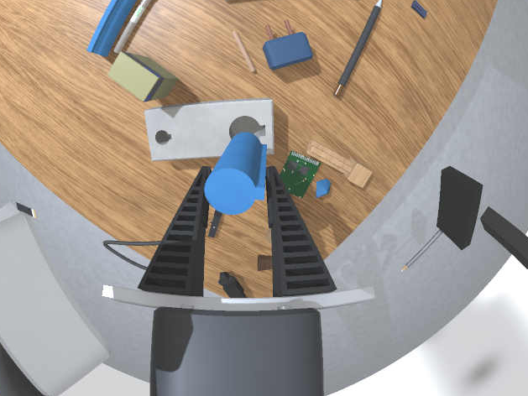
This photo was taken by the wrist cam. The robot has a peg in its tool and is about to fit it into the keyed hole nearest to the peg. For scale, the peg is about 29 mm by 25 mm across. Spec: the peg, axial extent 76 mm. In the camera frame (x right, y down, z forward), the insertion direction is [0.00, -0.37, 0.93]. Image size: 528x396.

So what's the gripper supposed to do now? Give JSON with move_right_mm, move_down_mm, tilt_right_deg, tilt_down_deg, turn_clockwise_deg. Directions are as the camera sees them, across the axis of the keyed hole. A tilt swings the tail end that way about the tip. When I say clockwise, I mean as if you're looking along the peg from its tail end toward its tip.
{"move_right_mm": -0.2, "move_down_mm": -6.5, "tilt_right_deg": 6, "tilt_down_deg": -1, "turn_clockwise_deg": -3}
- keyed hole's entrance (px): (245, 131)
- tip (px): (245, 147)
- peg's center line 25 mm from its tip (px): (241, 158)
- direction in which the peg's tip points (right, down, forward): [0.11, -0.38, 0.92]
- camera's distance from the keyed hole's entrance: 21.0 cm
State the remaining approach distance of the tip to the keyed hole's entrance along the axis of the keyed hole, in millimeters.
Unclear from nearly end-on: probably 21 to 43 mm. A side view would settle it.
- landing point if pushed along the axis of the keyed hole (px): (245, 138)
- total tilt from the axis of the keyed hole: 6°
